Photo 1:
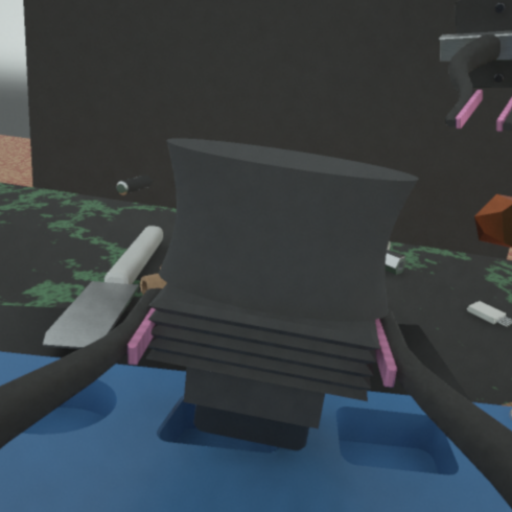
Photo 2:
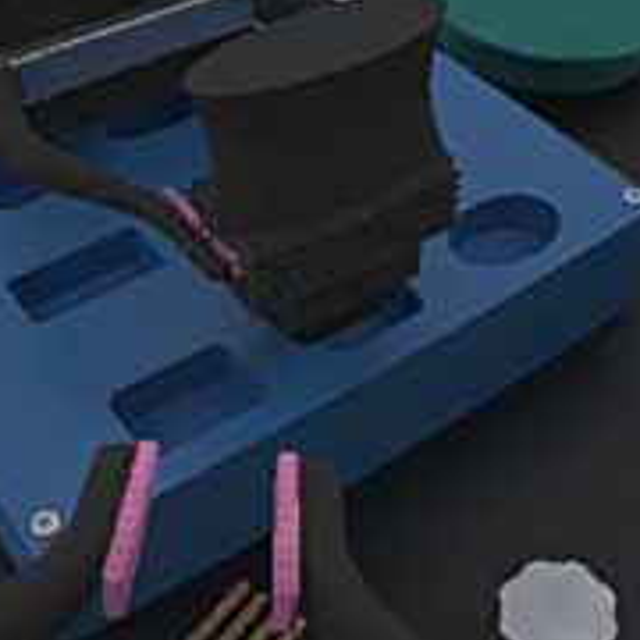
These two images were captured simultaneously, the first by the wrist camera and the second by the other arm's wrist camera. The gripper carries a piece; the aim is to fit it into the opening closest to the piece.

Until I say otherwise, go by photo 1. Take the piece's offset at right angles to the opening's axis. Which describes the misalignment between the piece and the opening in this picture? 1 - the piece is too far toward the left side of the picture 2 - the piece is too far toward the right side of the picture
2

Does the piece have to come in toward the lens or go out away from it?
out

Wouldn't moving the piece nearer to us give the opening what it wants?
No

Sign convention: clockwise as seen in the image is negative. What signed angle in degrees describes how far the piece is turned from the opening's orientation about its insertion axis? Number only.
-5

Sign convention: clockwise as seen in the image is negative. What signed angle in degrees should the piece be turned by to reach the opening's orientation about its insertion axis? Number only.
5

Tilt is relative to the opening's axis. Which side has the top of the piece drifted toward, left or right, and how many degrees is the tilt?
Right, 2°

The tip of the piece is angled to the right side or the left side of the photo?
It is angled to the left side.
